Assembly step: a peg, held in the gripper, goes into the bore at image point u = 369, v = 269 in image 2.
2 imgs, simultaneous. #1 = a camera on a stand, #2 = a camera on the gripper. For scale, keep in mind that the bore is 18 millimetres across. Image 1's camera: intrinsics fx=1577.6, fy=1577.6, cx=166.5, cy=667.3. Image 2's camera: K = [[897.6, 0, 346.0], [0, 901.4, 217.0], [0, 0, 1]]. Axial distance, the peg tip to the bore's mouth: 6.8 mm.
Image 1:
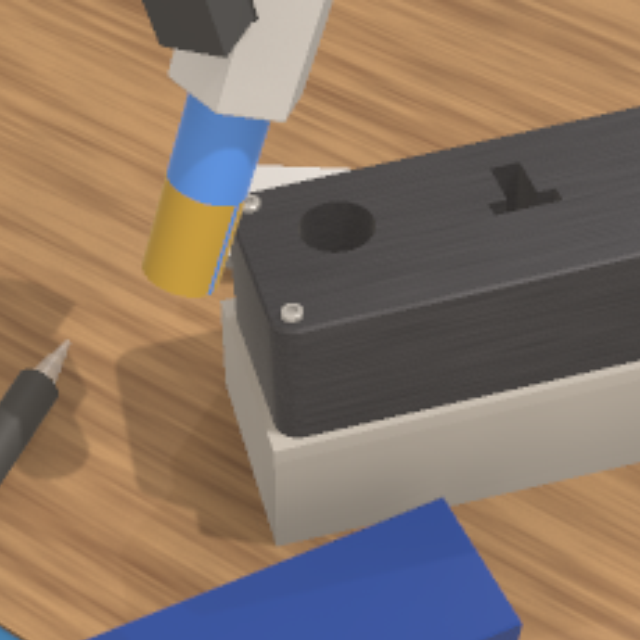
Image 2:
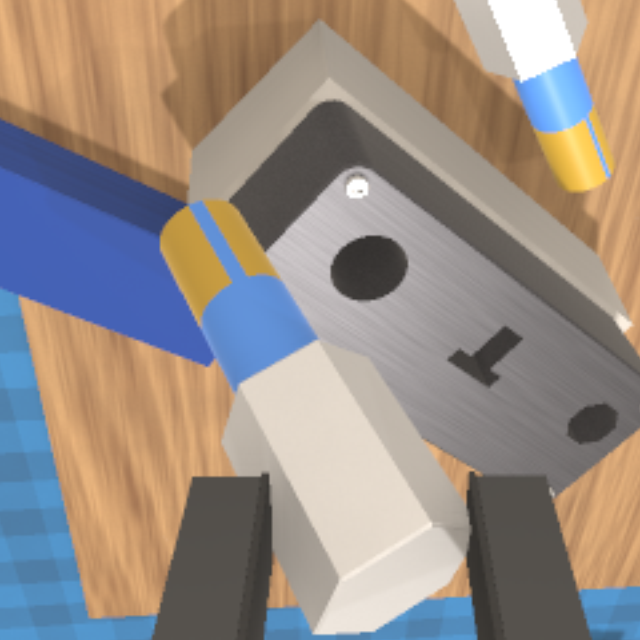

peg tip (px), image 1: (180,273)
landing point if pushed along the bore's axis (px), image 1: (183,297)

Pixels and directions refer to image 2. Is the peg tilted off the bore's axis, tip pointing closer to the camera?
yes

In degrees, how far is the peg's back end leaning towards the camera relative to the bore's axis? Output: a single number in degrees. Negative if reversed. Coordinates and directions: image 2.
-14.7
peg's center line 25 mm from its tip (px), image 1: (210,173)
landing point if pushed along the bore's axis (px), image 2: (200,216)
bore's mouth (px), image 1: (336,226)

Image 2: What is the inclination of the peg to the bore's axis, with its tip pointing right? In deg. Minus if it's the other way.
-15.7

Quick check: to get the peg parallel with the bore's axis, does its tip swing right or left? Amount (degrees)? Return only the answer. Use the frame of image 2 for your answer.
15.7 degrees right
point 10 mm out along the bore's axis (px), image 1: (336,190)

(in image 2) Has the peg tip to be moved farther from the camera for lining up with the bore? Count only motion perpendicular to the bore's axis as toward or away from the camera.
yes

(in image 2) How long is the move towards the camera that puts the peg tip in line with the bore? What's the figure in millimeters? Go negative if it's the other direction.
-23.3
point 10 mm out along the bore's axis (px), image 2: (378,294)
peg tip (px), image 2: (201,233)

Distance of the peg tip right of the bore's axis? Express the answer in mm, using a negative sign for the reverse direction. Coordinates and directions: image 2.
-33.5

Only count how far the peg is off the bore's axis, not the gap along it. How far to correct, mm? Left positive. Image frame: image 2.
-33.5 mm

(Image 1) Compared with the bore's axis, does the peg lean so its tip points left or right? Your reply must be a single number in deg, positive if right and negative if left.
-19.8

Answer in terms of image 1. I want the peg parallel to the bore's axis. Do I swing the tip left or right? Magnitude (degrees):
19.8 degrees right
